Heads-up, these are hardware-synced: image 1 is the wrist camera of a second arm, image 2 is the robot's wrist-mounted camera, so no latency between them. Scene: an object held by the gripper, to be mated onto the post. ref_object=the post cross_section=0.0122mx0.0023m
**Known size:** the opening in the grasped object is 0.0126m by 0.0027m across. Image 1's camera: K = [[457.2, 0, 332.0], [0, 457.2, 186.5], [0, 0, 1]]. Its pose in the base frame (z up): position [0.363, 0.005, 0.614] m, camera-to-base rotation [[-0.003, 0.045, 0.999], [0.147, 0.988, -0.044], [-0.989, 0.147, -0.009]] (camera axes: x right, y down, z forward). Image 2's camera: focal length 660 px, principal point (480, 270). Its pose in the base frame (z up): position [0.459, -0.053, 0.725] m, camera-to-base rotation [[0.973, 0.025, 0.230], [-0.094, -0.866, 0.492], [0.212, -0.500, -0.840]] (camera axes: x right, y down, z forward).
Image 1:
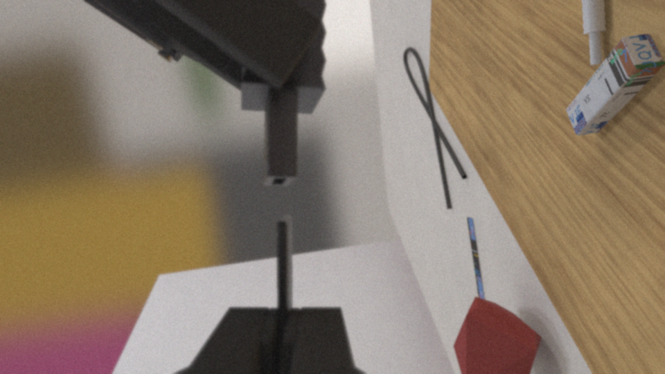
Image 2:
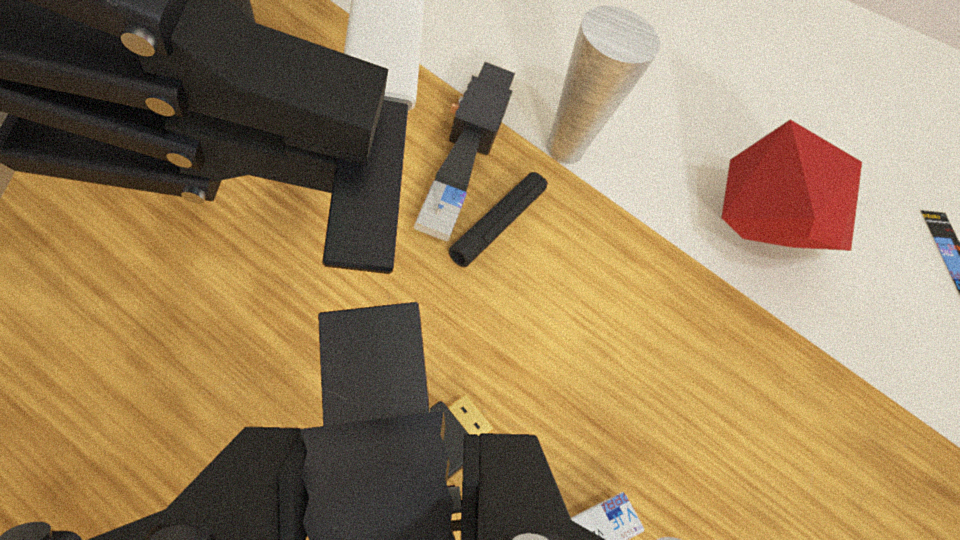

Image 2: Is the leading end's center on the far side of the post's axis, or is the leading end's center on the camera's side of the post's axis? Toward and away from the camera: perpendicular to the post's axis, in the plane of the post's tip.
Camera's side

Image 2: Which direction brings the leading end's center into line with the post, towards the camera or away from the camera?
Away

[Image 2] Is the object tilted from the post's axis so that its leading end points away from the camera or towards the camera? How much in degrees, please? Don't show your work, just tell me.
1° towards

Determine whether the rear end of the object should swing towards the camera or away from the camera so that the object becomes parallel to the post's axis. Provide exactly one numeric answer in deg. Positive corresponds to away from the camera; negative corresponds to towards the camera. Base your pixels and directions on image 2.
-1

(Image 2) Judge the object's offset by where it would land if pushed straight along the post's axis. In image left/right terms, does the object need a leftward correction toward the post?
Yes

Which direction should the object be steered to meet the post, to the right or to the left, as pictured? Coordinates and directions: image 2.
It should be steered to the left.

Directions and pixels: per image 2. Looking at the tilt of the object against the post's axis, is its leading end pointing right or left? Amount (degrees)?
10° left

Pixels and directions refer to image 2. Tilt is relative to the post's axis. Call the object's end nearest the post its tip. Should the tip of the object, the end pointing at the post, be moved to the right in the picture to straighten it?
Yes

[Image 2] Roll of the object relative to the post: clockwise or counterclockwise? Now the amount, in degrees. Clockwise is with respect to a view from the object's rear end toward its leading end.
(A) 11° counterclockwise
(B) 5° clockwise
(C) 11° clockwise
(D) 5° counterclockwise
A

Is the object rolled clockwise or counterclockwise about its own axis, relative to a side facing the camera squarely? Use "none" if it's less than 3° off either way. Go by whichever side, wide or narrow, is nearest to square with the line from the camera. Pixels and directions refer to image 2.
Counterclockwise
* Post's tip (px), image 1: (284, 217)
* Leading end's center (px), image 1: (278, 181)
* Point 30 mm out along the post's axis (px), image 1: (284, 81)
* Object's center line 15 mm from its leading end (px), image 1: (280, 117)
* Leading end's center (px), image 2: (370, 312)
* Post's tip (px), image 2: (357, 269)
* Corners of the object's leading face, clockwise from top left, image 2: (317, 311), (418, 300), (420, 312), (324, 322)
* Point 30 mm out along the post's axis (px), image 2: (337, 447)
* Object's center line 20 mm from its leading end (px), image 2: (379, 434)
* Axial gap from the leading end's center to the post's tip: 8.0 mm
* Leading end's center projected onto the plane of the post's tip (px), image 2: (375, 267)
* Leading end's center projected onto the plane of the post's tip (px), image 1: (279, 216)

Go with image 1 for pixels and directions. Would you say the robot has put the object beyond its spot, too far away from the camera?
Yes

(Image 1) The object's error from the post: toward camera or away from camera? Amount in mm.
Away from camera, 3.0 mm.

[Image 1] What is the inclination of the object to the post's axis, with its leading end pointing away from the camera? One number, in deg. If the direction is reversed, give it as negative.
-9

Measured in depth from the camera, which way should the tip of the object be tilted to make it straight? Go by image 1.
Away from the camera
